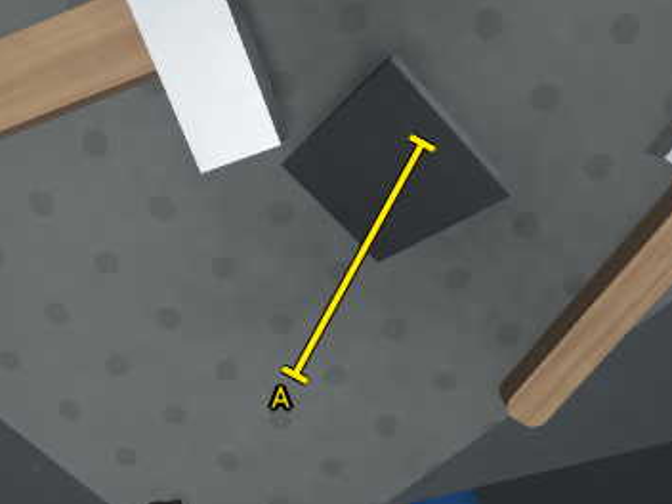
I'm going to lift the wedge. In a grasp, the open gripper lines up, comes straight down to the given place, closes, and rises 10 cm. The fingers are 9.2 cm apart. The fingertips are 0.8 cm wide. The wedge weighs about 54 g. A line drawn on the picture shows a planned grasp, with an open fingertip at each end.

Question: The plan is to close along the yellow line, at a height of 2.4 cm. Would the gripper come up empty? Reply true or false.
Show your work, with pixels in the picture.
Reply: Open fingertips: (295, 374) and (422, 143)
Way in: a finger hits the wedge at (446, 140).
Answer: true
